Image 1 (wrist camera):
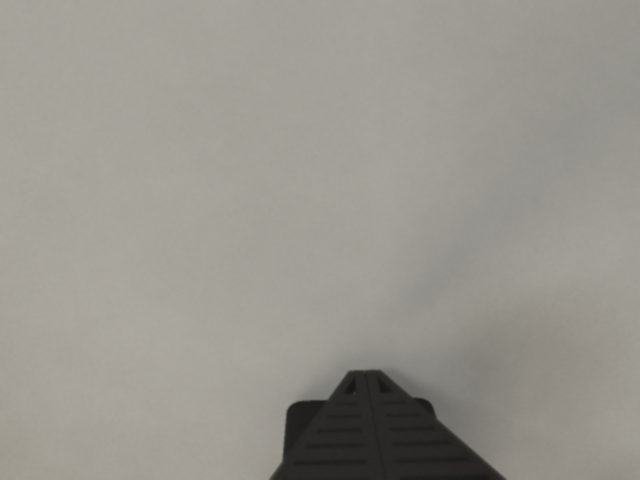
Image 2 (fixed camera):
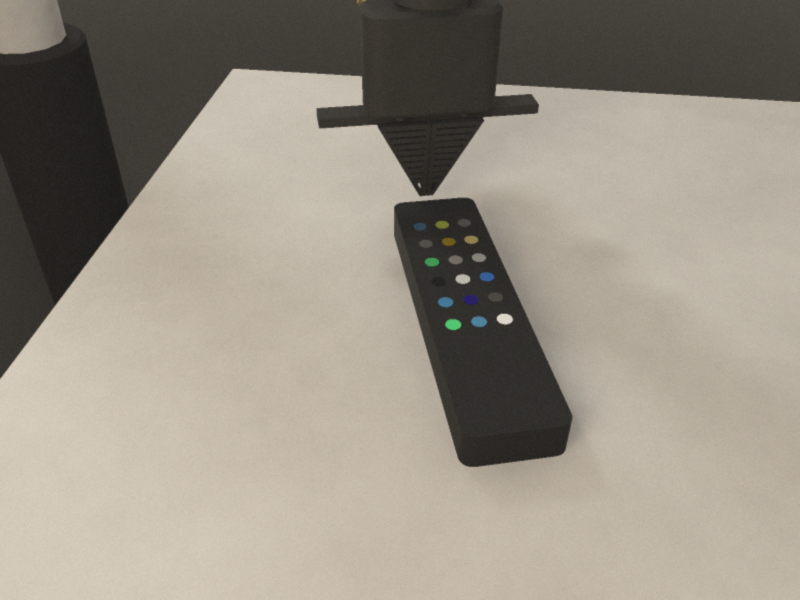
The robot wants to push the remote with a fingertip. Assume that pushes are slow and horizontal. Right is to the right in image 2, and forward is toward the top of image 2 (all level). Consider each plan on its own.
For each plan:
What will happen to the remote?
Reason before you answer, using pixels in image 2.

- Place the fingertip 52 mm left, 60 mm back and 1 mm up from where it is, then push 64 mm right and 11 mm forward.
Center of mass: (467, 309)
Path: (327, 251) to (450, 240)
Looking along the push, its line passes 54 mm left of the center of mass.
Pushing on the left turns it clockwise.
Answer: It slides, and turns clockwise by about 20° (seen from above).

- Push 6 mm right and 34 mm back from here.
Center of mass: (467, 309)
Path: (425, 193) to (437, 226)
The line of the push goes through the center of mass.
That leaves almost no lever to turn it.
Answer: It slides along with almost no turn.

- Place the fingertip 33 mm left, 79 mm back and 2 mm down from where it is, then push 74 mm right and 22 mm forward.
Center of mass: (467, 309)
Path: (363, 279) to (504, 254)
Looking along the push, its line passes 37 mm left of the center of mass.
Pushing on the left turns it clockwise.
Answer: It slides, and turns clockwise by about 35° (seen from above).

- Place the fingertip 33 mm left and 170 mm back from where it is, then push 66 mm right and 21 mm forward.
Center of mass: (467, 309)
Path: (355, 410) to (509, 374)
Looking along the push, its line passes 48 mm right of the center of mass.
Pushing on the right turns it counterclockwise.
Answer: It slides, and turns counterclockwise by about 20° (seen from above).

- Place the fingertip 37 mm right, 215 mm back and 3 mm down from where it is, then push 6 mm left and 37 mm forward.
Center of mass: (467, 309)
Path: (541, 508) to (512, 432)
The line of the push goes through the center of mass.
That leaves almost no lever to turn it.
Answer: It slides along with almost no turn.

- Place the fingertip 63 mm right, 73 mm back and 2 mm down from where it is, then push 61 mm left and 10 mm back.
Center of mass: (467, 309)
Path: (552, 273) to (434, 285)
Looking along the push, its line passes 22 mm right of the center of mass.
Pushing on the right turns it counterclockwise.
Answer: It slides, and turns counterclockwise by about 25° (seen from above).

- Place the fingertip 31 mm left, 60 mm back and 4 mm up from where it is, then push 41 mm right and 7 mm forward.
Center of mass: (467, 309)
Path: (369, 248) to (448, 240)
Looking along the push, its line passes 50 mm left of the center of mass.
Pushing on the left turns it clockwise.
Answer: It slides, and turns clockwise by about 15° (seen from above).

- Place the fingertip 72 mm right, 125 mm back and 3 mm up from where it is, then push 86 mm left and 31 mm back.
Center of mass: (467, 309)
Path: (591, 333) to (402, 380)
Looking along the push, its line passes 39 mm left of the center of mass.
Pushing on the left turns it clockwise.
Answer: It slides, and turns clockwise by about 40° (seen from above).
